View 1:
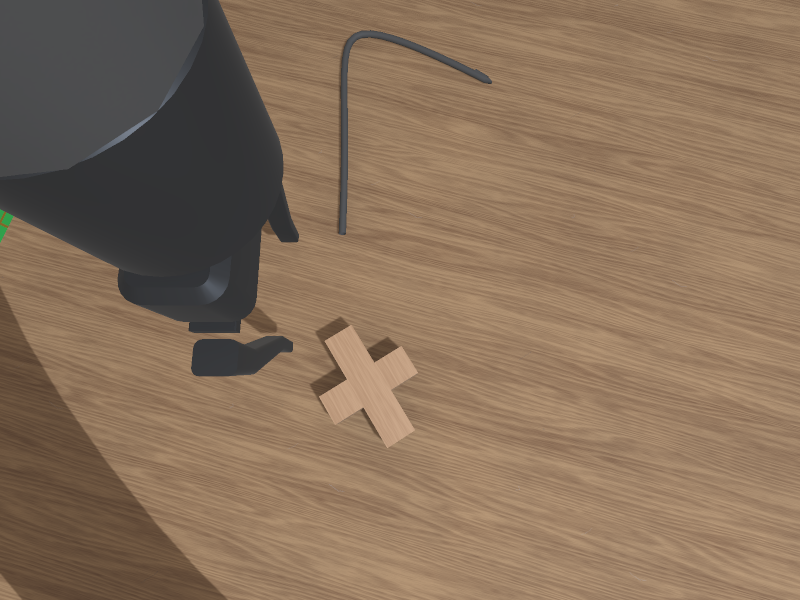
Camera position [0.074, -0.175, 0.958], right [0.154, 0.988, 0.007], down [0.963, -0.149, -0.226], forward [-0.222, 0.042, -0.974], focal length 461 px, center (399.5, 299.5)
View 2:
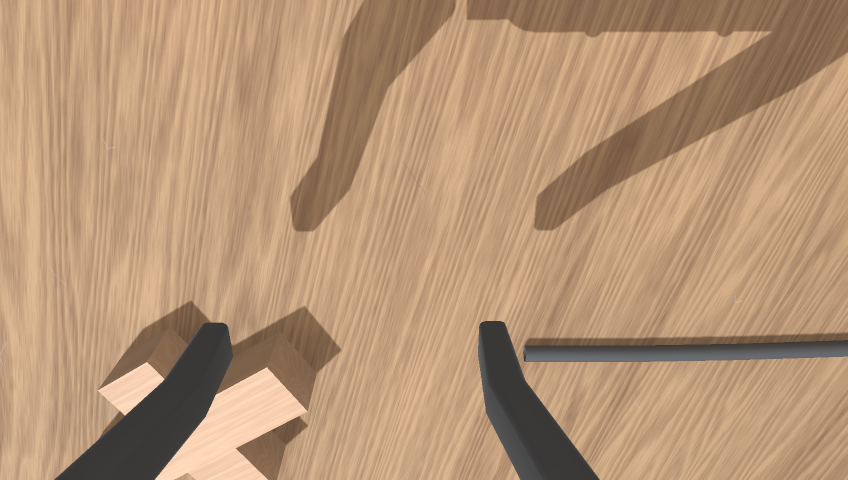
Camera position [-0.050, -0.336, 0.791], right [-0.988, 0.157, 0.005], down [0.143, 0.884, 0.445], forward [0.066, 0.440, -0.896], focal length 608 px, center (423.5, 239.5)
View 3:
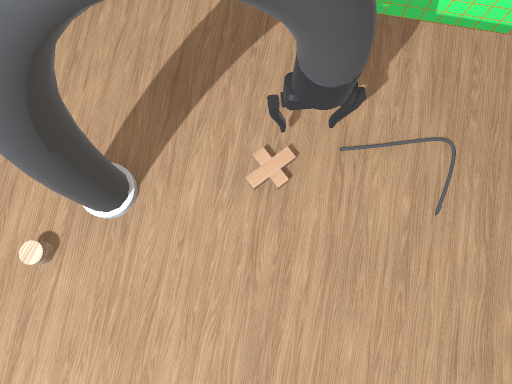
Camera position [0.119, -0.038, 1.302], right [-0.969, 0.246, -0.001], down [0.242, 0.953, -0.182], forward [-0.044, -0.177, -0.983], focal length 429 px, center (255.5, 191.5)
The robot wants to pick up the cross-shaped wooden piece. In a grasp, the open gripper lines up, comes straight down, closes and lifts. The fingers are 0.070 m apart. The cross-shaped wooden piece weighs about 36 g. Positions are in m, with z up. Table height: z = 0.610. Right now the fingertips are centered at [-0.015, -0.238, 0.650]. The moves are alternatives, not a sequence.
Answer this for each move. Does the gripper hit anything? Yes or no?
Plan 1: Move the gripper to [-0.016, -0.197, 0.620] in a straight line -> Yes
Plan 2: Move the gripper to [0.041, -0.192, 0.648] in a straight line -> No
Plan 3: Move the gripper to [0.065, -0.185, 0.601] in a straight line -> Yes
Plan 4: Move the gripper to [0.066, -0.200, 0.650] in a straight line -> No
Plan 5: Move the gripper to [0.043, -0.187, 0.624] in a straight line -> Yes
